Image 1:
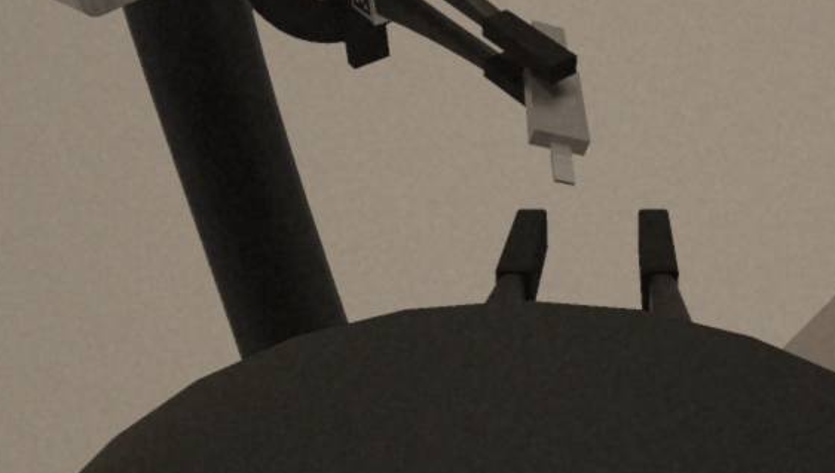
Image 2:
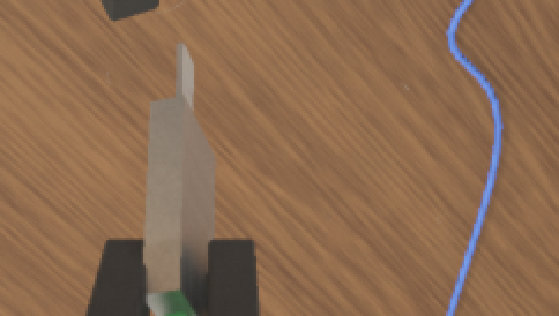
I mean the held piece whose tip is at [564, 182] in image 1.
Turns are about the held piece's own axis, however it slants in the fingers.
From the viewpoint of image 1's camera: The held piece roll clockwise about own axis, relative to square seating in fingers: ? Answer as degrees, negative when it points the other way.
16
